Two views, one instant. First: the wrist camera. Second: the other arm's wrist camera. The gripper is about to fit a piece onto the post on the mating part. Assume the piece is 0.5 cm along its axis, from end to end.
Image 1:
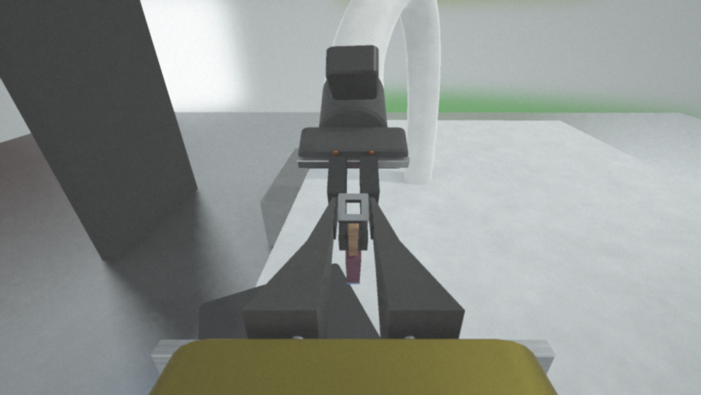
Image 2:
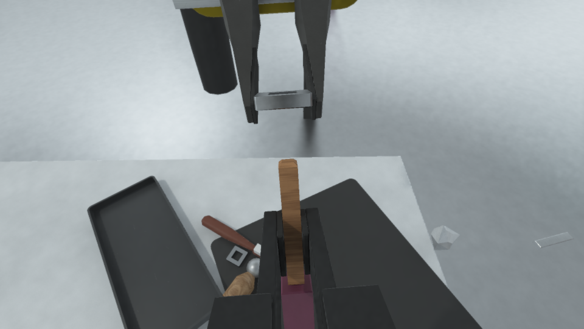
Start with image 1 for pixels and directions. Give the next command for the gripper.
It's lined up and straight, so slide it straight on.
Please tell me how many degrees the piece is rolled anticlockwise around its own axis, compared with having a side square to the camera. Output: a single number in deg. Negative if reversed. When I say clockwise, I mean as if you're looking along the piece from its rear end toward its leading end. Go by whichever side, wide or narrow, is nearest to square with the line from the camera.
0
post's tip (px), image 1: [353, 223]
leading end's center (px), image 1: [353, 209]
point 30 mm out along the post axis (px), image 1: [353, 203]
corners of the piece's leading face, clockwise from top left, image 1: [338, 196], [367, 196], [368, 223], [337, 223]
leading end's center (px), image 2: [283, 105]
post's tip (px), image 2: [287, 160]
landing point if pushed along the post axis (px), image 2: [287, 160]
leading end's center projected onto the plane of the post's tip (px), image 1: [353, 223]
